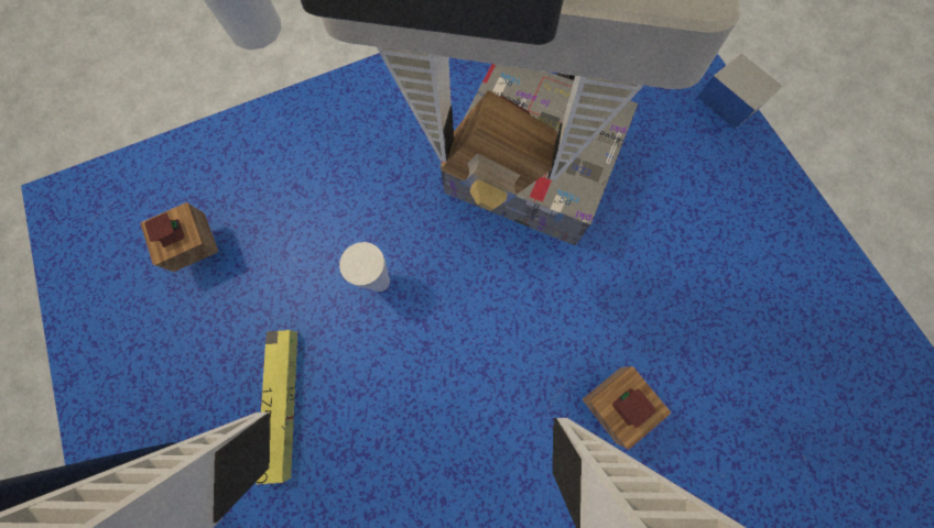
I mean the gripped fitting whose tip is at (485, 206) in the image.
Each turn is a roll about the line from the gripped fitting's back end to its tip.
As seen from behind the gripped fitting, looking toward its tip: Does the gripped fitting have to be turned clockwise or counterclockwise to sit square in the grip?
clockwise
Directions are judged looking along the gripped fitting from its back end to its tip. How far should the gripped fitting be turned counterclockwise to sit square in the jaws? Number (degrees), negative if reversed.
-29
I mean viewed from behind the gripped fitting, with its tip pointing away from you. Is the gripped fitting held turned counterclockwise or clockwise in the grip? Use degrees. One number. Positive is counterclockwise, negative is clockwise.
29
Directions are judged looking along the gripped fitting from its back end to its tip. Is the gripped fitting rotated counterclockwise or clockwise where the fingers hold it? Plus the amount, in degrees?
counterclockwise, 29 degrees
